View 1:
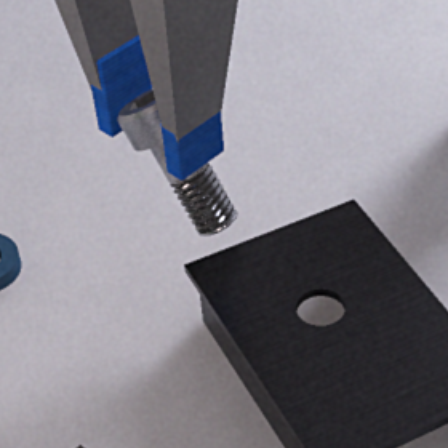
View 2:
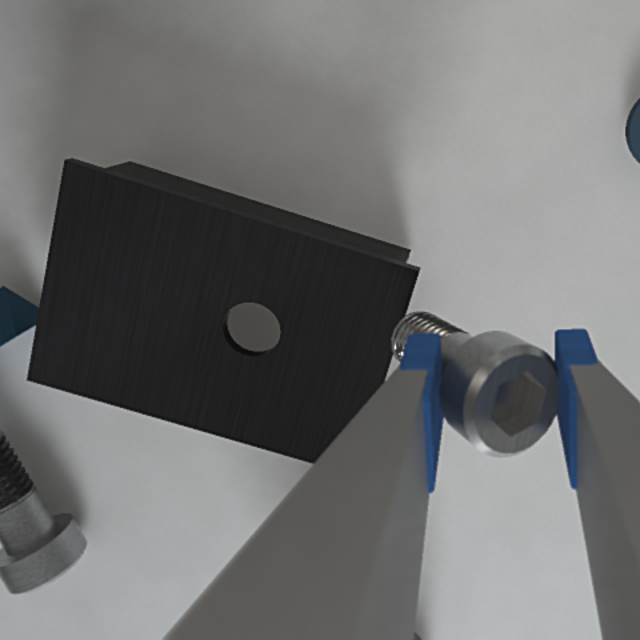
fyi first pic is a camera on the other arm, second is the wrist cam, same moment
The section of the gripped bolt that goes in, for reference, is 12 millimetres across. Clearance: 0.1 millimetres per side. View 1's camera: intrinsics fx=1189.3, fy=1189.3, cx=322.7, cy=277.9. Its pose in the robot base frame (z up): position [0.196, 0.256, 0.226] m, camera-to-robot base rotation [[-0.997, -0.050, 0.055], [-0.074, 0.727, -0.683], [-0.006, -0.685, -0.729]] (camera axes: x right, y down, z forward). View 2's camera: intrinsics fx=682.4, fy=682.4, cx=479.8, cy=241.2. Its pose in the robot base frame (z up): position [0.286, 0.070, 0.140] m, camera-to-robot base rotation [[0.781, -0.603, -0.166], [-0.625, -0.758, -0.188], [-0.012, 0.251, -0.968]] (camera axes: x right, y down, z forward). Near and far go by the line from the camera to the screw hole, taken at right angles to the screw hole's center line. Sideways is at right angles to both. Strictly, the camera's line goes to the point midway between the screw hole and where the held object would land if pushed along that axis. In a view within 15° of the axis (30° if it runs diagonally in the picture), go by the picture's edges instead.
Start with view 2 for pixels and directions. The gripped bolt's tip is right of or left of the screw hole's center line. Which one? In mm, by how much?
right, 30.4 mm
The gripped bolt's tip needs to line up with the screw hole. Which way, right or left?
left
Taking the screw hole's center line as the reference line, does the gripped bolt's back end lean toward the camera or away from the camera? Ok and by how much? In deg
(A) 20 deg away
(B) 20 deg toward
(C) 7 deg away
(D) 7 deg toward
B
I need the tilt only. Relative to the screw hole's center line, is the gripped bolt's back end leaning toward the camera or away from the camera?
toward
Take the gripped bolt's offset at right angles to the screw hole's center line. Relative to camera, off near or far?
Near
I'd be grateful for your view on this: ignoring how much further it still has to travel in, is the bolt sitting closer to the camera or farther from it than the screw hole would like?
closer
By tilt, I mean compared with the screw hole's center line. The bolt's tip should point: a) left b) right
b
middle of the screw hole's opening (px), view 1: [320, 307]
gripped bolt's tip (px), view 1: [218, 224]
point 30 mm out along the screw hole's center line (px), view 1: [319, 220]
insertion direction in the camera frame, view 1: [0.01, 0.68, 0.73]
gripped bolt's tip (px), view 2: [416, 338]
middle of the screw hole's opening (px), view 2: [251, 329]
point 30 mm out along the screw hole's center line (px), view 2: [192, 396]
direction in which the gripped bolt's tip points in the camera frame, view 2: [-0.50, -0.15, 0.85]
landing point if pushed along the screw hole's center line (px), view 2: [419, 327]
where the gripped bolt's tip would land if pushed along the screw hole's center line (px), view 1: [220, 239]
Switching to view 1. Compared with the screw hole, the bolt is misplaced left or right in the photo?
Left
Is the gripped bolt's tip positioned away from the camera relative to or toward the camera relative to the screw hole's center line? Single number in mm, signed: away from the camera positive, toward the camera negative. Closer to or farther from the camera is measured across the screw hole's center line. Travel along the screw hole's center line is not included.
25.7
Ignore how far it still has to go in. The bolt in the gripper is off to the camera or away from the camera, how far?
Away from the camera, 25.7 mm.
